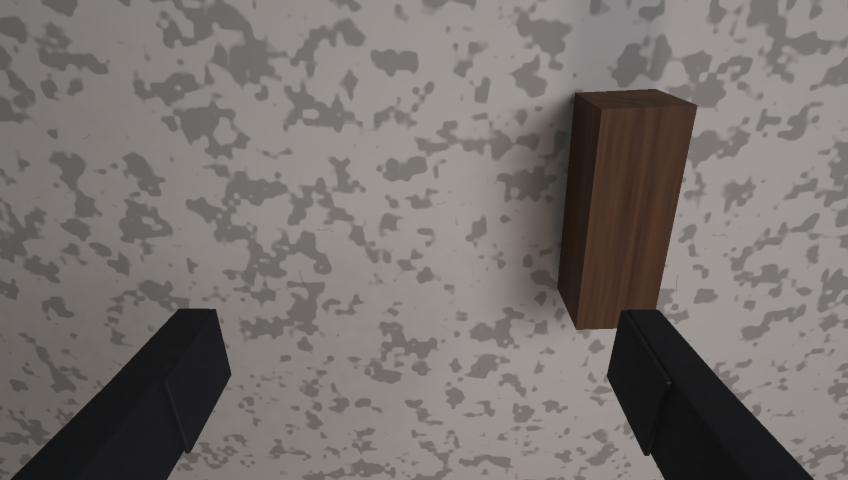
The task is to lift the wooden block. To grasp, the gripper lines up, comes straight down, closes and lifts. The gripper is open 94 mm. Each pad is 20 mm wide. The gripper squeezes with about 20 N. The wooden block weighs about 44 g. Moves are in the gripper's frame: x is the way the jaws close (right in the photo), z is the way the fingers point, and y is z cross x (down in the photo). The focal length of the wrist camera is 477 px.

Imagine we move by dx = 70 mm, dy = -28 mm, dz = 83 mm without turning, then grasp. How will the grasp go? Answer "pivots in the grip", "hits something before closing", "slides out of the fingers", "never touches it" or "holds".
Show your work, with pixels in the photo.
Open fingertips: [484, 138] and [739, 138]
Their height above the table: 5 mm
Way in: clear.
The fingers overlap it by 25 mm from their tips.
Width at the pads: 29 mm
Once gripped, the pads press on it head-on.
Weight: about 44 g
Center of mass: [614, 213], 26 mm horizontally from the middle of where it's gripped
The pads can hold that.
Answer: holds
